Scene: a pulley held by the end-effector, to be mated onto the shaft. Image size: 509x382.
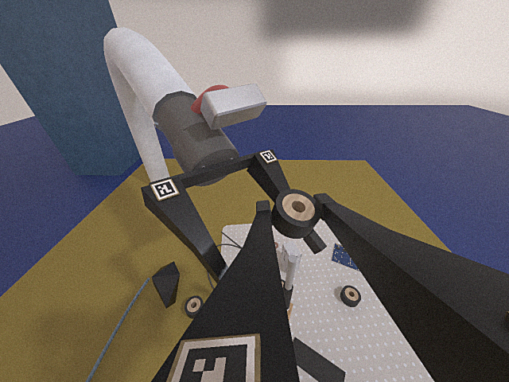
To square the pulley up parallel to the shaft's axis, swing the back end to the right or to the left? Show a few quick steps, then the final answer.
Leading end at (291, 219)
10 mm back along its center line: (295, 212)
If it were straight, that would be at (292, 210)
The difference has a component of 3.4 px to the right
At about 1.44 px/mm, that's 3.4 / 1.44 = 2.4 mm
Its back end leans asin(2.4 / 10) = 14° that way, so its leading end points to the left
Final answer: Left
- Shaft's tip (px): (292, 258)
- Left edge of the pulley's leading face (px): (270, 213)
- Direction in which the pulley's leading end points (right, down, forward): [-0.16, 0.65, 0.74]
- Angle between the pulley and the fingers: 59 degrees
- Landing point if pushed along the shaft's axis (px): (286, 257)
